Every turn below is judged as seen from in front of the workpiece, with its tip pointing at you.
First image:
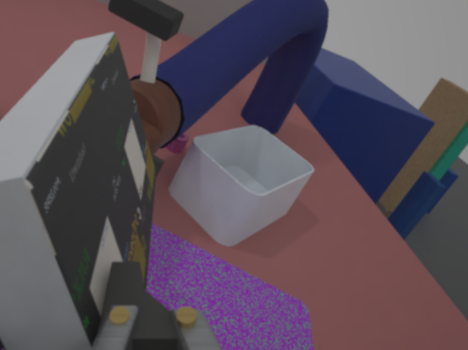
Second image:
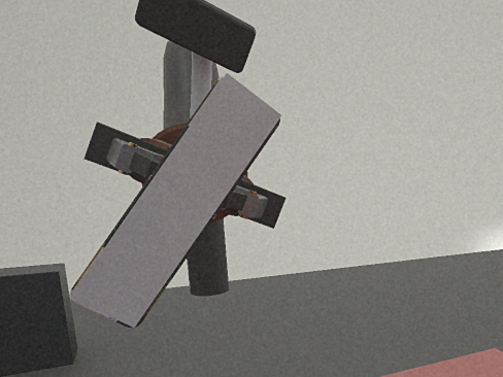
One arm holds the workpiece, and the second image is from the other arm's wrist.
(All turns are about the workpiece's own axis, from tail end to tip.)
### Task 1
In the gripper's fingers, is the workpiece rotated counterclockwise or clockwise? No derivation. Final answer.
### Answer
Clockwise
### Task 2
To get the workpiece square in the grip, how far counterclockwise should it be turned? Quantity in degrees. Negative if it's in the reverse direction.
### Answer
12.9
